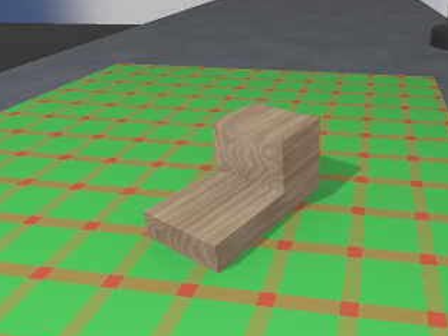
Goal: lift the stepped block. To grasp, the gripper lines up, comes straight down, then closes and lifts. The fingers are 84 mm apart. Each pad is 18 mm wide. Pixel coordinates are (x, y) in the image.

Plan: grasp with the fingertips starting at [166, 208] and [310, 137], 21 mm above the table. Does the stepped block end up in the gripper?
Yes.
